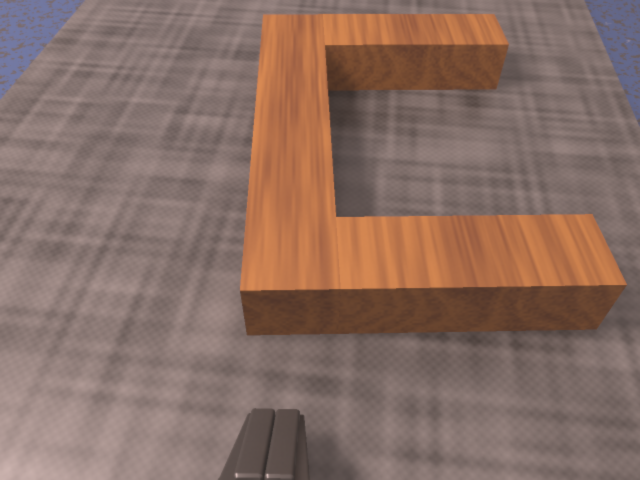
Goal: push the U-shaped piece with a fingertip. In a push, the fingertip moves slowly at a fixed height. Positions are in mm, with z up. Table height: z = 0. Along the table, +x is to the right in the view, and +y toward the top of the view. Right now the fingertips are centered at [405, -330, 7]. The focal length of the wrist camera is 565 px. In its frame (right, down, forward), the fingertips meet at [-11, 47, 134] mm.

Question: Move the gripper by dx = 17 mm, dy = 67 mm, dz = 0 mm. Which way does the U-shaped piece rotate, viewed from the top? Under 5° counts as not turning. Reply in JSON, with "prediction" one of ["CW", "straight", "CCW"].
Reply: {"prediction": "straight"}
